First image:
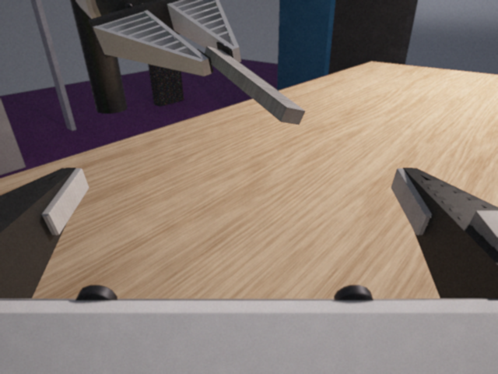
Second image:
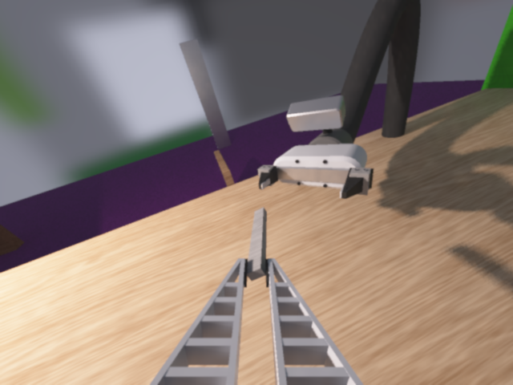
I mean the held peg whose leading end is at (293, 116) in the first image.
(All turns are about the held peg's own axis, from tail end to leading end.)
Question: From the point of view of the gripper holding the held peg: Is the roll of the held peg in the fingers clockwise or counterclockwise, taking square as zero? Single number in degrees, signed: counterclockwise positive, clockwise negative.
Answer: 31
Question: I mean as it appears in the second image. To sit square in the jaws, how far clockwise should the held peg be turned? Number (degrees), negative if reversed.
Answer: 31
